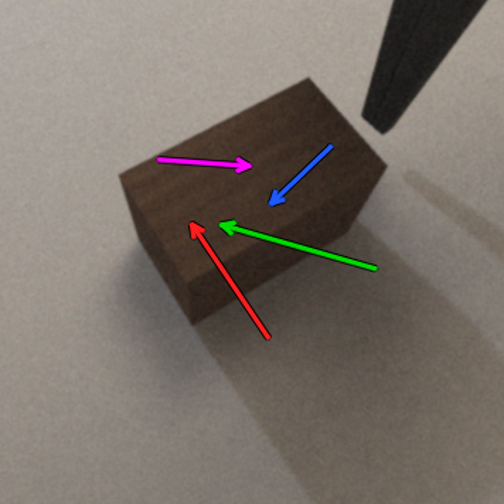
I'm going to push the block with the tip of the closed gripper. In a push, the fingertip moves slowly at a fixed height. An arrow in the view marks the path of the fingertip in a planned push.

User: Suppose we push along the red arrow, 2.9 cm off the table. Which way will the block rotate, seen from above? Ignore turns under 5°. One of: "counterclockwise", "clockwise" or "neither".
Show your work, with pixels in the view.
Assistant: The push goes from [268, 337] to [192, 224].
In the view, it goes mostly up.
The center of mass is at [247, 207]. Projected to the push's height, it's at [248, 203].
The push's line passes left of the center of mass.
Pushing up, left of the center of mass, turns it clockwise.
Answer: clockwise
